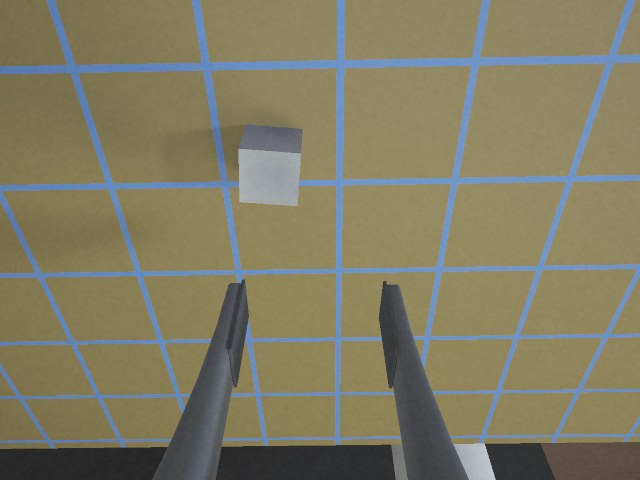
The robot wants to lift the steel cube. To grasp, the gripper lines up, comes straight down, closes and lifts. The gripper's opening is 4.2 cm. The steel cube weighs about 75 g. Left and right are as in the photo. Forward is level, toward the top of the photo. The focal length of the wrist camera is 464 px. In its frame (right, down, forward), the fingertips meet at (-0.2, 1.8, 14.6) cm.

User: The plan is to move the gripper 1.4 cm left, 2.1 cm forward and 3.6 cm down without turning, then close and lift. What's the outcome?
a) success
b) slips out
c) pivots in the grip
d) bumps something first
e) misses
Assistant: e
